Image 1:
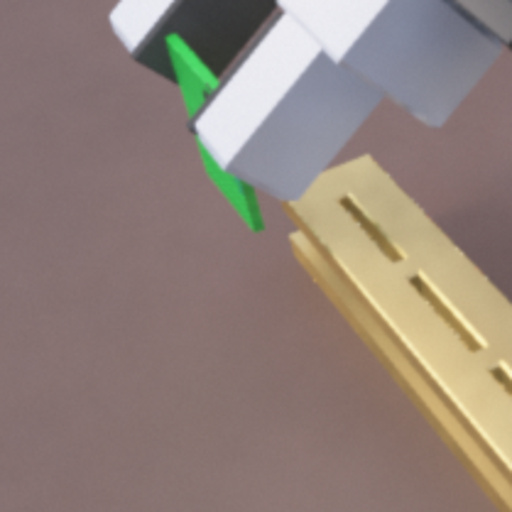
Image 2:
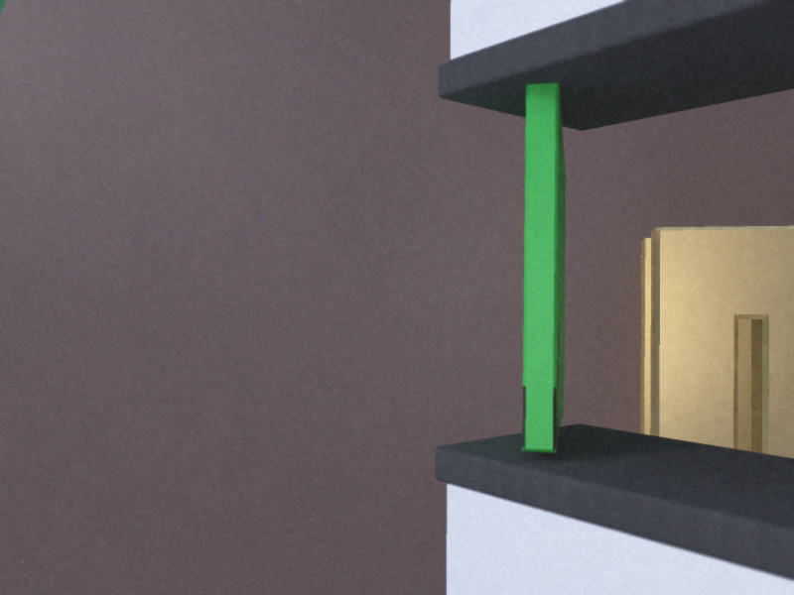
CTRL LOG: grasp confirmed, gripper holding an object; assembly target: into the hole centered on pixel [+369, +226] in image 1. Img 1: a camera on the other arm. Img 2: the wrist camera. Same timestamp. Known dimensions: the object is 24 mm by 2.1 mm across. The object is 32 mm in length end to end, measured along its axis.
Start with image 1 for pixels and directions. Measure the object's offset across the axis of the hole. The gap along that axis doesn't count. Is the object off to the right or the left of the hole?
It's off to the left.
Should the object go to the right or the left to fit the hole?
It should go to the right.
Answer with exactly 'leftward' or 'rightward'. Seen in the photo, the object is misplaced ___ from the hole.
leftward
